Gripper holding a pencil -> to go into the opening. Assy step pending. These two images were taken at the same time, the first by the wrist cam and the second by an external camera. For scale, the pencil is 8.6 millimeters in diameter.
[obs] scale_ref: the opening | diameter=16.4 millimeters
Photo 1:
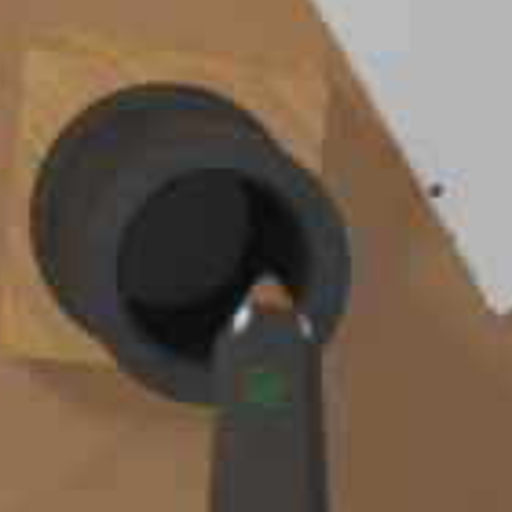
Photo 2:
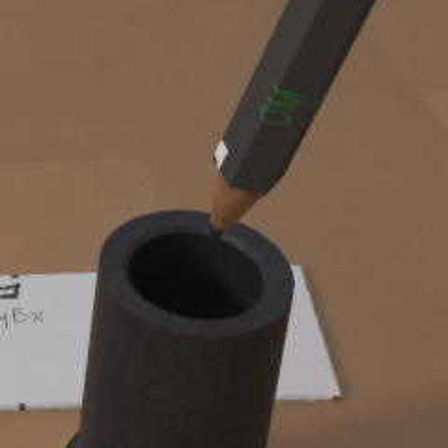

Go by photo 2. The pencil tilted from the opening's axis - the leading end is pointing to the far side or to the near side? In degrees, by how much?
Far side, 13°

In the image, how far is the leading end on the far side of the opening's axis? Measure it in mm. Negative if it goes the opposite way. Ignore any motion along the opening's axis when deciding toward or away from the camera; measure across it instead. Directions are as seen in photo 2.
4

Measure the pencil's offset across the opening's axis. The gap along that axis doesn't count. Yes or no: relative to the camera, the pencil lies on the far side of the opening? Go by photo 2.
Yes

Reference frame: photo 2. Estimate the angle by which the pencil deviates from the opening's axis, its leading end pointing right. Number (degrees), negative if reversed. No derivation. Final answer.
-11
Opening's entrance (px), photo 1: [217, 271]
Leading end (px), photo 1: [267, 275]
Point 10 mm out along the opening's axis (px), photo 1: [234, 288]
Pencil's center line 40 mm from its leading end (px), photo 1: [268, 495]
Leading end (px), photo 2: [211, 239]
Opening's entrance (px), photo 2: [196, 270]
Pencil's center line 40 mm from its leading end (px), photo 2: [318, 27]
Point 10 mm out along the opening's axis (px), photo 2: [205, 205]
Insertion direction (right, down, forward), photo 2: [-0.03, 0.86, 0.51]
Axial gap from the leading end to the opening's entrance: 2 mm
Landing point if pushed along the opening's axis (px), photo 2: [209, 253]
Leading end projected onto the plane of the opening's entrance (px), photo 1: [263, 271]

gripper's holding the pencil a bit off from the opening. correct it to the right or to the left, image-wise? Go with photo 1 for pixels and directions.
to the left

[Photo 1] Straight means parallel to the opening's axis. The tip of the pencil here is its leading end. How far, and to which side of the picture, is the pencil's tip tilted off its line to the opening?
9° to the right

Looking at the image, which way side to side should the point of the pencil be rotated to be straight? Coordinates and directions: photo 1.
Left
